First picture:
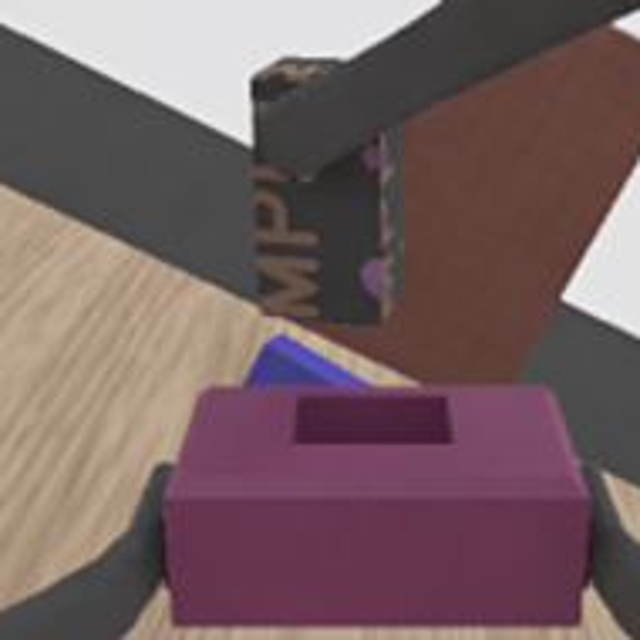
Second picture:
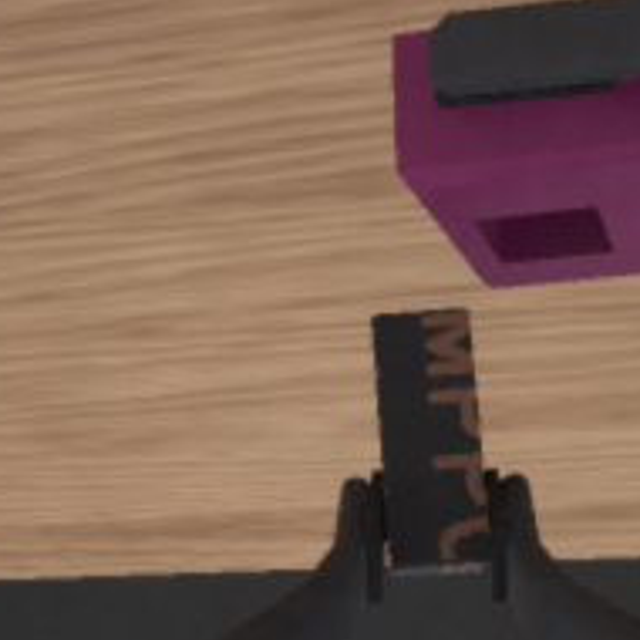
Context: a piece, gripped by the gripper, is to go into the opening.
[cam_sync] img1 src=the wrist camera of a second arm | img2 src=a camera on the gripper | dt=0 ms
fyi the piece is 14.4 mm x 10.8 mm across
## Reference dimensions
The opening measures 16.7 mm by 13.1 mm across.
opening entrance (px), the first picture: [372, 419]
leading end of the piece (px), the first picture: [333, 306]
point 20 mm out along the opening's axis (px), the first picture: [372, 238]
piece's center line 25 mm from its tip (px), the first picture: [328, 91]
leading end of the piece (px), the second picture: [420, 325]
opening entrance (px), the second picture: [546, 237]
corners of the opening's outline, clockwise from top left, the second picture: [472, 220], [597, 206], [614, 252], [502, 264]
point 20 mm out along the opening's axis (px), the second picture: [556, 416]
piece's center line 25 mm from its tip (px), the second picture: [438, 544]
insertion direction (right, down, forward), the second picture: [-0.03, -0.97, 0.22]
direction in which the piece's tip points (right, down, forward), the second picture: [-0.08, -0.97, 0.23]
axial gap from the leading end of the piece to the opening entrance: 7 mm
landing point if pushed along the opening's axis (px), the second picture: [417, 263]
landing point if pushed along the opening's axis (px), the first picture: [333, 366]
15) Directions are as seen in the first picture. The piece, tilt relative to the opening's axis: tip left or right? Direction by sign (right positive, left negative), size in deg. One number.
0
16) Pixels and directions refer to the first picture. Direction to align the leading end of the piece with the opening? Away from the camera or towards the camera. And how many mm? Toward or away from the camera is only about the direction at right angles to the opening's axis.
towards, 16 mm
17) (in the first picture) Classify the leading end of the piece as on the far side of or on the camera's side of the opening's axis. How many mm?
far side, 16 mm
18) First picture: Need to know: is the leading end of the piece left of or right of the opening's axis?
left
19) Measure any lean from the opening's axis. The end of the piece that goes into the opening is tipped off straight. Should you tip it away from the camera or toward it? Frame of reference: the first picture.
toward
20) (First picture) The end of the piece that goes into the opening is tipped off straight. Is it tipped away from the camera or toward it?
away
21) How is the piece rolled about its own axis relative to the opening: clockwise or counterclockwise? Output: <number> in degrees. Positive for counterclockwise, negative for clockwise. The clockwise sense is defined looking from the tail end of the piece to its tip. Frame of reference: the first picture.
-14
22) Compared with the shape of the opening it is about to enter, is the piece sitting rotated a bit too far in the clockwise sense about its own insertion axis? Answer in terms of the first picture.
Yes
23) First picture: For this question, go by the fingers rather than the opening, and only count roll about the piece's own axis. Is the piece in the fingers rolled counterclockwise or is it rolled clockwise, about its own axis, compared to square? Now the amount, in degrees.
clockwise, 1 deg
